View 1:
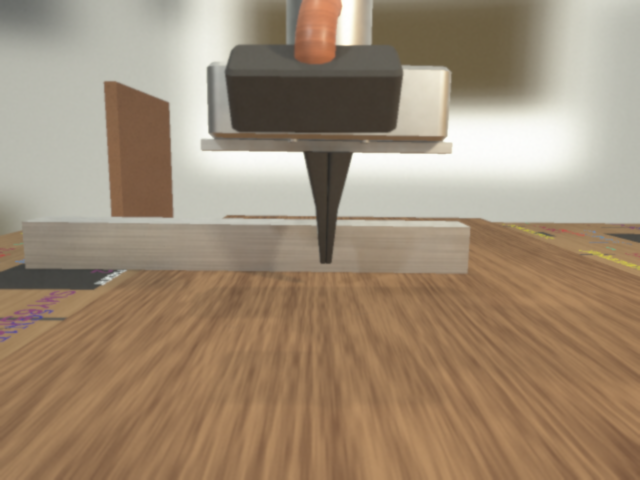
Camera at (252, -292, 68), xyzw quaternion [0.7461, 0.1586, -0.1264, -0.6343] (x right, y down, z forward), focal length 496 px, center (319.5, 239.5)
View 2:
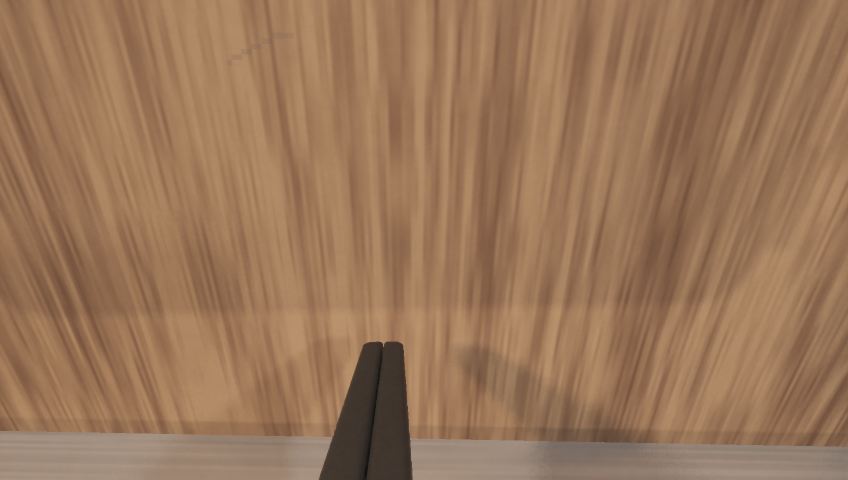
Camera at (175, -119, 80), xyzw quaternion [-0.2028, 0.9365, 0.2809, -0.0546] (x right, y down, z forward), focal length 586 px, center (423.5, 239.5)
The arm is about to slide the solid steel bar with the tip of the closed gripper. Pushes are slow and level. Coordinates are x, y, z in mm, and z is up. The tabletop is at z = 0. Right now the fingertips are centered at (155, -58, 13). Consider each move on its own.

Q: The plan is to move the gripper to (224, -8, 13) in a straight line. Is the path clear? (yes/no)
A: yes

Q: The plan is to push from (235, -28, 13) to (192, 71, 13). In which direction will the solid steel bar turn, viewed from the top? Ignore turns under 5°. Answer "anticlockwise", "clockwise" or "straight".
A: anticlockwise

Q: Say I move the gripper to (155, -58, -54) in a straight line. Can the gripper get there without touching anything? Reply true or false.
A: false

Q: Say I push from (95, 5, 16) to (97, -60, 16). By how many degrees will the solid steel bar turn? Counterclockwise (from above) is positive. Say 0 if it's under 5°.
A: -10

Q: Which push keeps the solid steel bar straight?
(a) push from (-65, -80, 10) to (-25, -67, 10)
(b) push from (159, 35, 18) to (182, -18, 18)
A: (a)

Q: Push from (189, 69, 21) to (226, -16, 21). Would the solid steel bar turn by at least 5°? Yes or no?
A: Yes

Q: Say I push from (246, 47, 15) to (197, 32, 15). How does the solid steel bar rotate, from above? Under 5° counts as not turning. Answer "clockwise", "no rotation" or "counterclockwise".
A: no rotation

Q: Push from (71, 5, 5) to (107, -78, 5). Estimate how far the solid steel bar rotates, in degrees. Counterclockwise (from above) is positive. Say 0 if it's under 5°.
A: 24

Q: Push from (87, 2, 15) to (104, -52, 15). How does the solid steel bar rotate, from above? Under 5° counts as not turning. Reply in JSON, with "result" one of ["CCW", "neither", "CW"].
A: {"result": "CW"}

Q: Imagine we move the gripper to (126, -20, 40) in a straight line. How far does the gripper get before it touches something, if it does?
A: All the way
